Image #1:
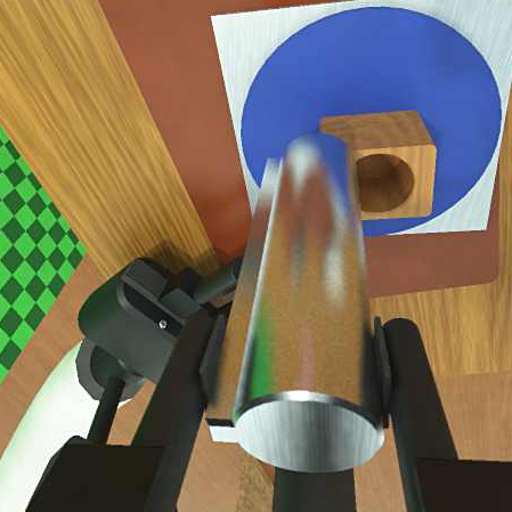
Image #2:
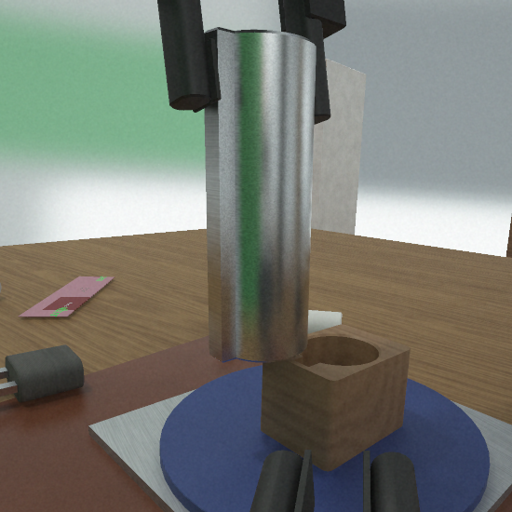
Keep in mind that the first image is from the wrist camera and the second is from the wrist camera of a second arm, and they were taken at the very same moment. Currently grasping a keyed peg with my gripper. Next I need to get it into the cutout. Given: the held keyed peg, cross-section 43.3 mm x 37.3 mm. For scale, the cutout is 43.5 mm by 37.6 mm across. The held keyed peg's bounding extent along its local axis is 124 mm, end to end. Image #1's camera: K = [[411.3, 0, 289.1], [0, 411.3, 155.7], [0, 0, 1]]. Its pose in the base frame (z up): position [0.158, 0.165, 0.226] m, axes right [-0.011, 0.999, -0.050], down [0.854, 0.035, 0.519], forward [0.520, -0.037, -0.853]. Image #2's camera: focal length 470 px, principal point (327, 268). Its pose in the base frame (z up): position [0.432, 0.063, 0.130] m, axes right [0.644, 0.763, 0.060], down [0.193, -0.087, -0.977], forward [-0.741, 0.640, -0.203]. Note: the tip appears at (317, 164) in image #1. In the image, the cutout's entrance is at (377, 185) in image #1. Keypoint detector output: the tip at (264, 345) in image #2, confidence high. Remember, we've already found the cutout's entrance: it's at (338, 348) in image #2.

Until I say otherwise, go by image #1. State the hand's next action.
Turn the keyed peg 3 deg counterclockwise, as seen from its tail end. Shift the keyed peg 28.6 mm right and 19.3 mm away from the camera. Then push it straight in.
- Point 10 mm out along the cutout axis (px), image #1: (380, 197)
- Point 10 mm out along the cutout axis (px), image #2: (340, 327)
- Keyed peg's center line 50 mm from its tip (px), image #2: (265, 233)
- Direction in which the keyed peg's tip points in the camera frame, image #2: [-0.04, 0.97, 0.23]
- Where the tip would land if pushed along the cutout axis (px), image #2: (264, 352)
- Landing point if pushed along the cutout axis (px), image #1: (317, 161)
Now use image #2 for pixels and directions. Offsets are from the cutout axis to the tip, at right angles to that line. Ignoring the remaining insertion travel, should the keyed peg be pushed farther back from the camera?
Yes.
